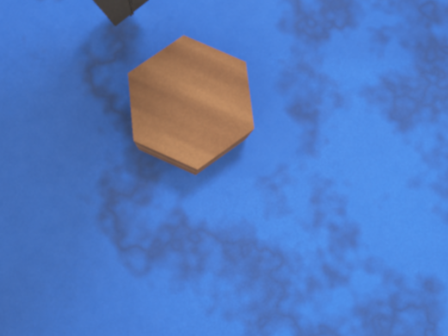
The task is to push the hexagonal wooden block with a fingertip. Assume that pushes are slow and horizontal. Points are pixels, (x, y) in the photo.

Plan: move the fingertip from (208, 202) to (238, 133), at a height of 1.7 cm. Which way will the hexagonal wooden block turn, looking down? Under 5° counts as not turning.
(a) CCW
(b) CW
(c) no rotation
a
